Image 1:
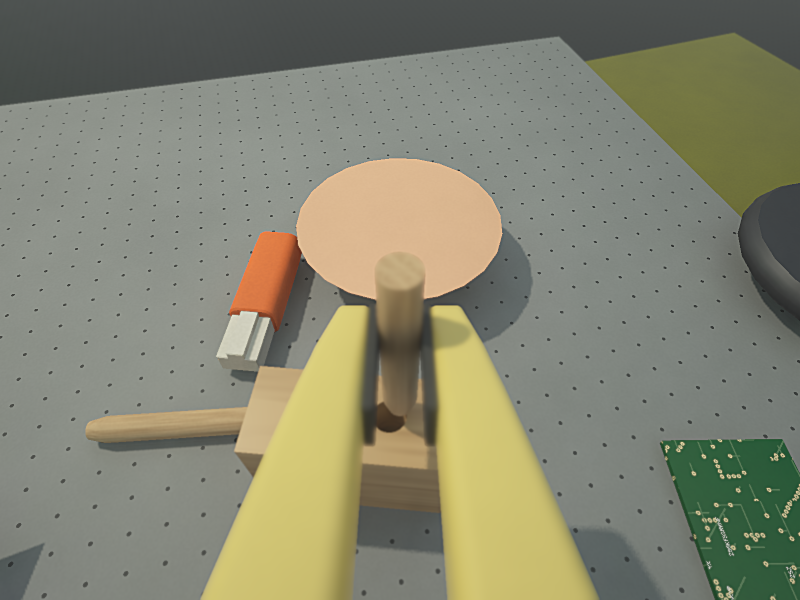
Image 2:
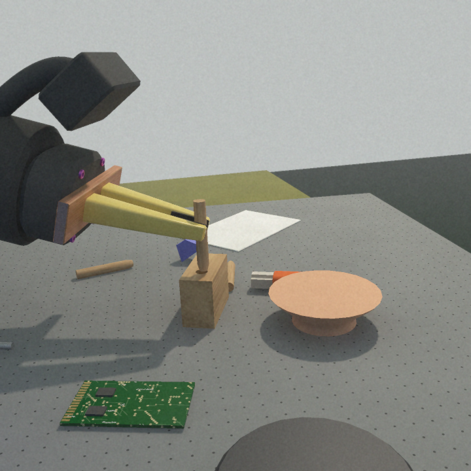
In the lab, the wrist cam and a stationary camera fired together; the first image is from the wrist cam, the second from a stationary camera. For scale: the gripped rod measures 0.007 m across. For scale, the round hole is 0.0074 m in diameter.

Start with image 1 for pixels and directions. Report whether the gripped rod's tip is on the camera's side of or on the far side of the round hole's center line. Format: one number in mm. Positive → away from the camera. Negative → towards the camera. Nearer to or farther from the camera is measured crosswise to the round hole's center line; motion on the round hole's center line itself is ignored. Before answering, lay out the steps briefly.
Image 1: tip at (400, 404), round hole at (389, 416)
Image 2: tip at (203, 269), round hole at (201, 271)
Let g be the gap along the axis, d the offset away from image 1's camera, and s the offset to the right in image 1
s ≈ 2.3 mm
In image 1 it looks 2.2 mm out along the axis: 0.41 g + 0.91 d - 0.02 s = 2.2
In image 2 it looks 1.0 mm out along the axis: 0.92 g - 0.06 d - 0.38 s = 1.0
Solving: g = 2.1 mm, d = 1.5 mm
=> +1.5
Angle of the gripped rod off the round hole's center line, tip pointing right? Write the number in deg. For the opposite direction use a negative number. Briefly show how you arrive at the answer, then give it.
Tip at (400, 404)
30 mm back along its center line: (400, 322)
If it were straight, that would be at (400, 322)
The difference has a component of 0.0 px right
At about 6.23 px/mm, that's 0.0 / 6.23 = 0.0 mm
Its upper end leans asin(0.0 / 30) = 0° that way
=> 0
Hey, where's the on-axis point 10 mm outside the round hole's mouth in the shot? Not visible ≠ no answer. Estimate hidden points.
(388, 394)
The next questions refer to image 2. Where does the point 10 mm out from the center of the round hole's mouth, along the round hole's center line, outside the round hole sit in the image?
(200, 256)
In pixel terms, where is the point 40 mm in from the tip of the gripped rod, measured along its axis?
(199, 205)
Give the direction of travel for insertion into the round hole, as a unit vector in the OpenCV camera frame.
[0.04, 0.94, 0.33]
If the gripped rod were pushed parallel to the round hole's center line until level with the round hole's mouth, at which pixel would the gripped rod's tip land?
(203, 273)
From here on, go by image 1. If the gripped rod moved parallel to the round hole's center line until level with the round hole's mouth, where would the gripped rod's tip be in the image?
(400, 409)
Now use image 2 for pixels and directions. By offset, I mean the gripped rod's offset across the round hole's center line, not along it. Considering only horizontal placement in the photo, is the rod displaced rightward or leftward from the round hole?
It's displaced rightward.
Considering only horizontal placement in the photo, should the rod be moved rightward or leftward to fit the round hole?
It should be moved leftward.
